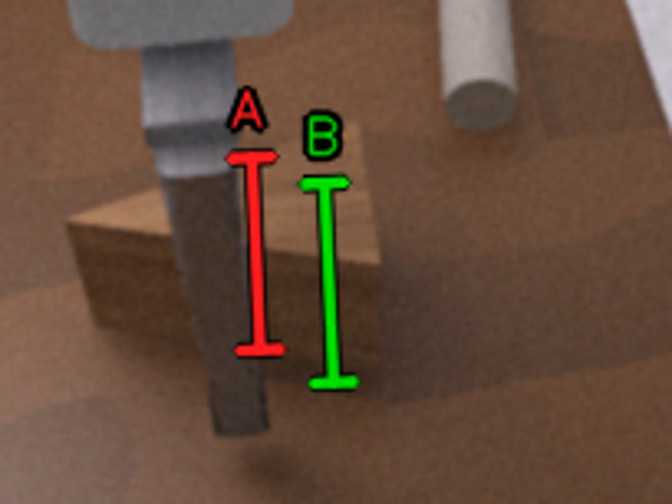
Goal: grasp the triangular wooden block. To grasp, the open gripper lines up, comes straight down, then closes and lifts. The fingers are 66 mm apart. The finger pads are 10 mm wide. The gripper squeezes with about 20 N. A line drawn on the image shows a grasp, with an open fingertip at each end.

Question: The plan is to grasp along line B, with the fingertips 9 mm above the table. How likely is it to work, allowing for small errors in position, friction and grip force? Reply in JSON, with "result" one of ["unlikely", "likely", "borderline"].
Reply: {"result": "likely"}
